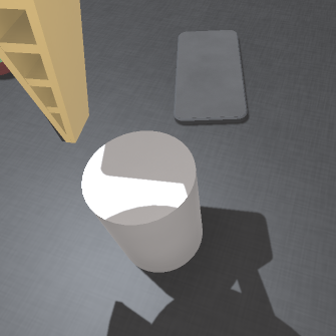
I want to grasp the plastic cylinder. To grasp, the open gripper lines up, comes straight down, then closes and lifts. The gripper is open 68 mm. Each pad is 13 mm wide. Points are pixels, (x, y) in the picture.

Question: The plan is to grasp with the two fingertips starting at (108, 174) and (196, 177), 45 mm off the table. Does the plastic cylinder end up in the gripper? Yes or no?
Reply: No
